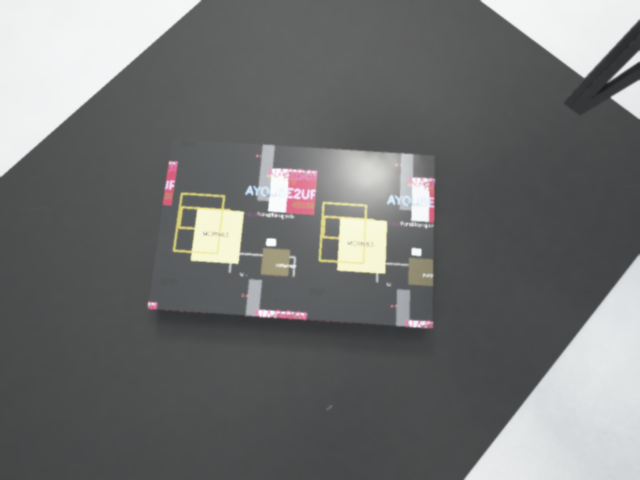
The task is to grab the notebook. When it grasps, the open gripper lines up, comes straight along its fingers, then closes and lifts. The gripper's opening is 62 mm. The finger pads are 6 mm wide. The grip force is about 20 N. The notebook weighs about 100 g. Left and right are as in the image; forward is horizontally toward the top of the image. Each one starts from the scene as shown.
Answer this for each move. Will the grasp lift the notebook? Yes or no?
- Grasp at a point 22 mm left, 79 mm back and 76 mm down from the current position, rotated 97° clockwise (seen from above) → No
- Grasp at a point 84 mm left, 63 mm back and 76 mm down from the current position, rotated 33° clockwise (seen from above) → No
